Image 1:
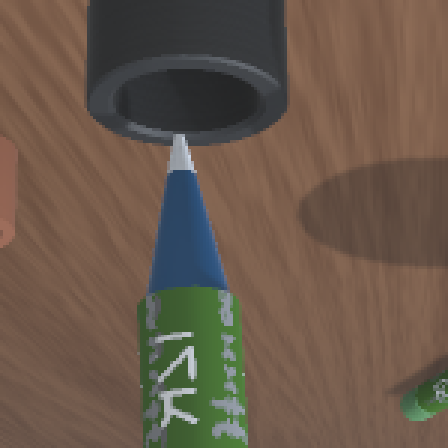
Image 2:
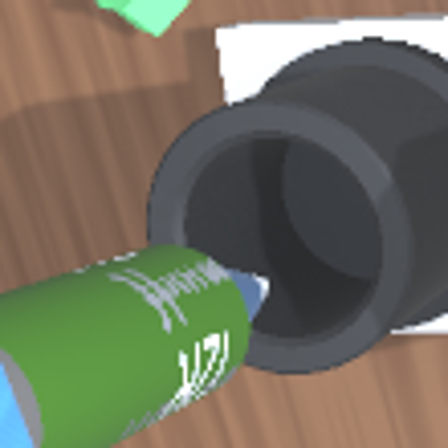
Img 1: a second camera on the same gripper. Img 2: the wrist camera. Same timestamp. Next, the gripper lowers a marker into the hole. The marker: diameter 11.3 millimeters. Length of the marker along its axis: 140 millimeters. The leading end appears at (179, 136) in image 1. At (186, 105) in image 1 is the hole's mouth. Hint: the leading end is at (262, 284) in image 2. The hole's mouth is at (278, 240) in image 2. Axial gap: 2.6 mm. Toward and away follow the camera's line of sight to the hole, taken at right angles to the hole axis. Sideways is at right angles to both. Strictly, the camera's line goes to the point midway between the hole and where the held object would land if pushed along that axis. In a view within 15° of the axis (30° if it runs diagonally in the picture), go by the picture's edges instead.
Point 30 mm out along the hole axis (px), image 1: (187, 334)
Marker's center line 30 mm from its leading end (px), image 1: (191, 358)
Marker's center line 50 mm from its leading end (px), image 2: (40, 379)
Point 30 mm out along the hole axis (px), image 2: (148, 311)
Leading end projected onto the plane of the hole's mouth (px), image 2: (272, 279)
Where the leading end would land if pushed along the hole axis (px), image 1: (179, 118)
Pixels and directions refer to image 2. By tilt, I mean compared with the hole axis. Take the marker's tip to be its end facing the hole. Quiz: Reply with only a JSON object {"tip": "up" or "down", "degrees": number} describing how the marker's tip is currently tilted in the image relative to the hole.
{"tip": "down", "degrees": 2}
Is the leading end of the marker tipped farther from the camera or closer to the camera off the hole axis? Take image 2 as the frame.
Farther
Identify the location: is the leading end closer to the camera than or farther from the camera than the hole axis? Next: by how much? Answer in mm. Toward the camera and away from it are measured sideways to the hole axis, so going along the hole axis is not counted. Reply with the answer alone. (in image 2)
Farther, 2.2 mm
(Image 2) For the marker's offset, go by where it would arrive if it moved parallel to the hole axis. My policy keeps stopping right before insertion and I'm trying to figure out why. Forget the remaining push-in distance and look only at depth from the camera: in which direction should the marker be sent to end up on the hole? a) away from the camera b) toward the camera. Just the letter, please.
b
